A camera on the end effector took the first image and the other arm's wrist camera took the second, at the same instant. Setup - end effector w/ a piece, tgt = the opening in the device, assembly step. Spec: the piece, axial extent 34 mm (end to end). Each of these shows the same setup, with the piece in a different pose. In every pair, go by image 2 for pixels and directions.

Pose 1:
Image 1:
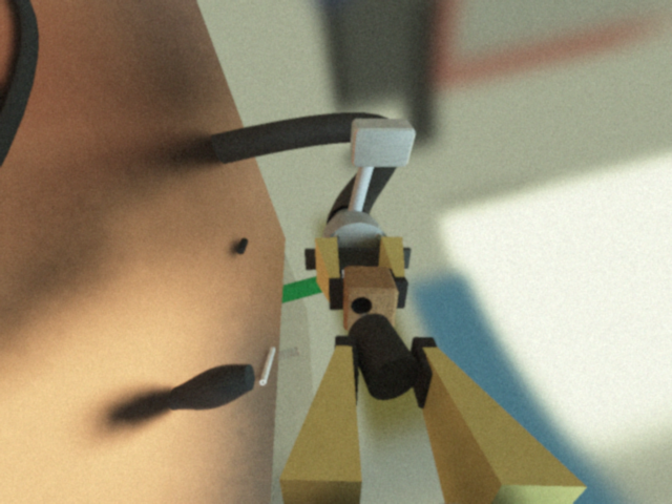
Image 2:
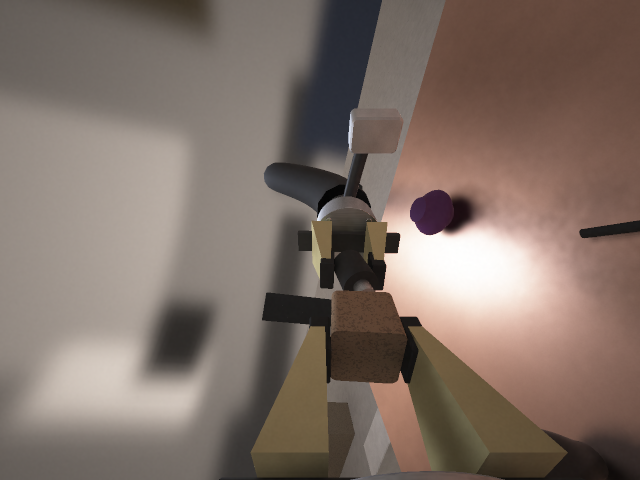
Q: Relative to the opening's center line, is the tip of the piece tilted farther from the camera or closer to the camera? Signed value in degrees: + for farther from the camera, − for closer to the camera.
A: 5.1

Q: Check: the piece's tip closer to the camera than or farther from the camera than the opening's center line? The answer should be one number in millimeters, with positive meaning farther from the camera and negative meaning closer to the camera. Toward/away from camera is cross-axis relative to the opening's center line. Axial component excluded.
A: 1.9

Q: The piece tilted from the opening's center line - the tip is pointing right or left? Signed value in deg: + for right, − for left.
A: 14.4

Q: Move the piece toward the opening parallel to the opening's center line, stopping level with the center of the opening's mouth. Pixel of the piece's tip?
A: (369, 307)

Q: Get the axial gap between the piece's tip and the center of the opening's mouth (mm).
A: 9.6

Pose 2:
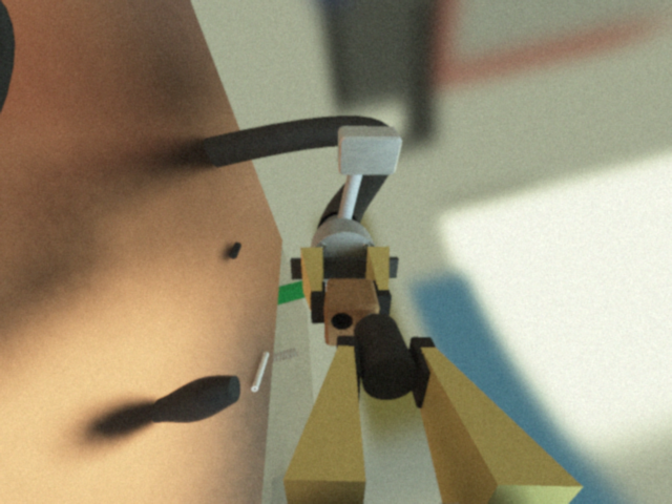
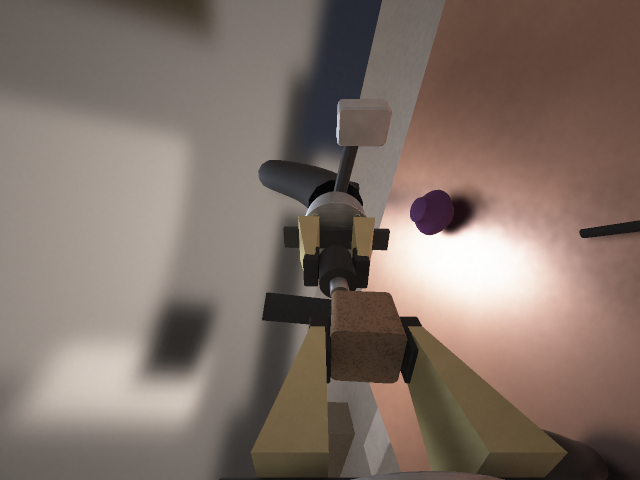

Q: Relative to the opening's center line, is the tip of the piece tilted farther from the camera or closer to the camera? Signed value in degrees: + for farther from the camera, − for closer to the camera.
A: 3.1

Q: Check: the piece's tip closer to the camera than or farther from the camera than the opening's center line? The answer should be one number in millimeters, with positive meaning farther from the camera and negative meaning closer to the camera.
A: -6.0

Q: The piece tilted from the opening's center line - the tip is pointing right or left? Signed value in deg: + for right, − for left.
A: 4.2

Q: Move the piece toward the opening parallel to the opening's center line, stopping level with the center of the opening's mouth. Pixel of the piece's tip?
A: (340, 298)

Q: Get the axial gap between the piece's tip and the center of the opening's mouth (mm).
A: 3.1
